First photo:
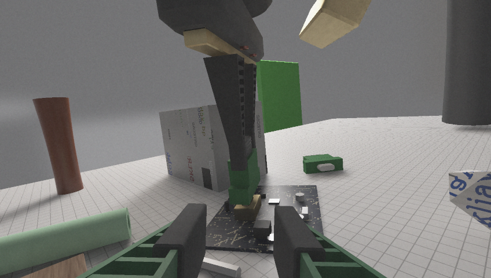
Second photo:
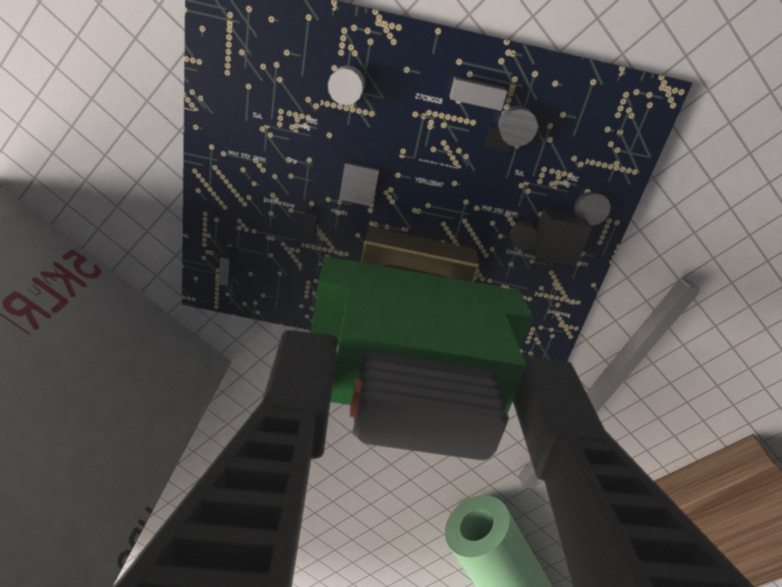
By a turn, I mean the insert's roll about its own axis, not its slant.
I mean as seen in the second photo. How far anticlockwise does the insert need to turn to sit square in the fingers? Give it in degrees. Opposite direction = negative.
3
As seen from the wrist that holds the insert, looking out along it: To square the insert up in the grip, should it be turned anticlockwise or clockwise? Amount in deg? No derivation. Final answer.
anticlockwise, 3°
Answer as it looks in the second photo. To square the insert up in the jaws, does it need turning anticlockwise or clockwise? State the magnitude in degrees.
anticlockwise, 3°
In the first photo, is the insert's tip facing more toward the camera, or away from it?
away
